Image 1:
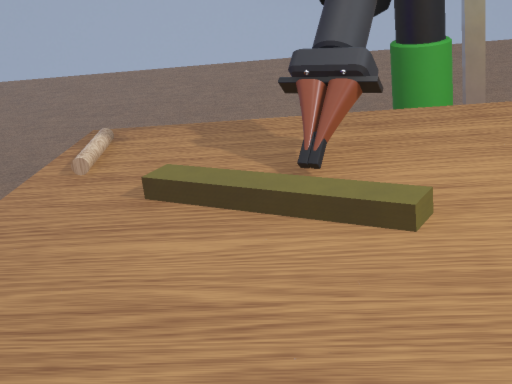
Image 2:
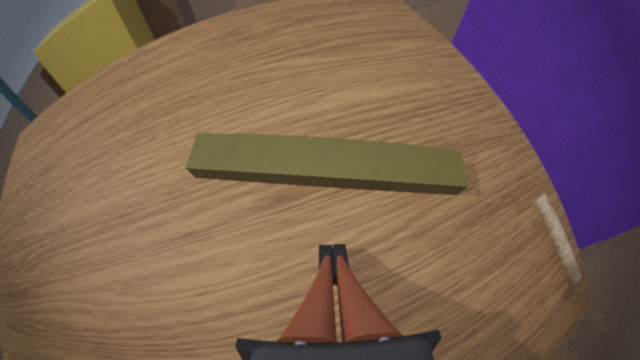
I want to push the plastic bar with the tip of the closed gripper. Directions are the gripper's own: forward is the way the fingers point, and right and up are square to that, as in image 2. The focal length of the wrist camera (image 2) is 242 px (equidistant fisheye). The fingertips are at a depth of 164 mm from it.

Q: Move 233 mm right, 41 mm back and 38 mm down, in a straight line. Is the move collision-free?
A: Yes
